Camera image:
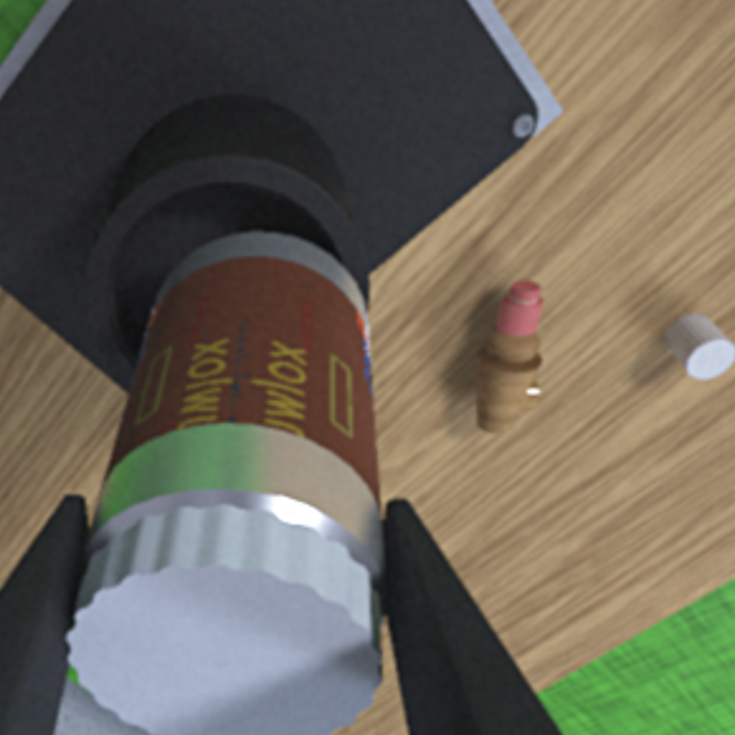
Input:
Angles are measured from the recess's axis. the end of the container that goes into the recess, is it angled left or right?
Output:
right

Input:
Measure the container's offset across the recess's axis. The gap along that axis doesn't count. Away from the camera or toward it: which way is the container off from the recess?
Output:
away

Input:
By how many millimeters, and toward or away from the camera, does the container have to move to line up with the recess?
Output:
4.4 mm toward the camera.

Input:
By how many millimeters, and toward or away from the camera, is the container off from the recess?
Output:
4.4 mm away from the camera.

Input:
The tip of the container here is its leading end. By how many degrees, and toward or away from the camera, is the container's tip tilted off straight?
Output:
4 degrees, toward the camera.

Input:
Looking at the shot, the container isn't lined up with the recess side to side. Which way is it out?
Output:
Right
